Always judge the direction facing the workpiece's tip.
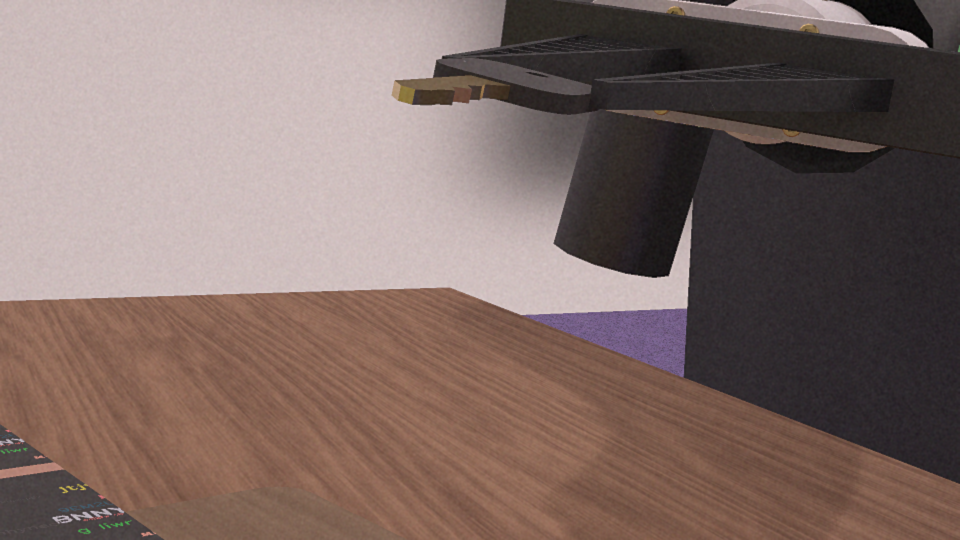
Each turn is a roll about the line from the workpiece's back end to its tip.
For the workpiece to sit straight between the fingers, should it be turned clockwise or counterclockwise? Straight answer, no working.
Counterclockwise
